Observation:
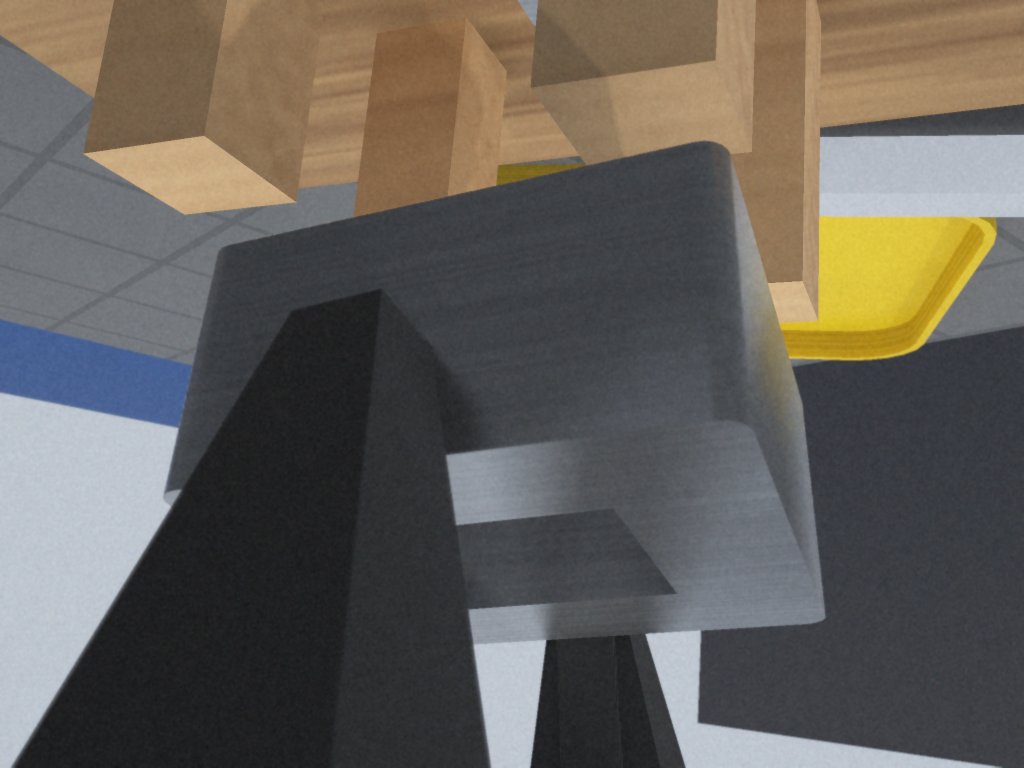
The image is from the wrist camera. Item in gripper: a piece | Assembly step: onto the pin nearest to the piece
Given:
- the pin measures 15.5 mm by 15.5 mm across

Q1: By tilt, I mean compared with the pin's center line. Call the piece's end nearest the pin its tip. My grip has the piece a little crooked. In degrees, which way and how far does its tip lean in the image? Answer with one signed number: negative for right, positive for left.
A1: 3°
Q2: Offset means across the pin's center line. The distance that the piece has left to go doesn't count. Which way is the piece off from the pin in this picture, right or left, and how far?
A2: Left, 8.0 mm
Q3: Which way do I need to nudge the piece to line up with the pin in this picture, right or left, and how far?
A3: Right, 8.0 mm
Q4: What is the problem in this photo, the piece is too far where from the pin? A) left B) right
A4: A
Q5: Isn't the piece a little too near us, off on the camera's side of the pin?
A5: No
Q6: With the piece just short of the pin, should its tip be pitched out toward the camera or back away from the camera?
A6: Out toward the camera
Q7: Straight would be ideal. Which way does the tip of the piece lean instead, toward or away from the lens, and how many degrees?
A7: Away from the lens, 15°
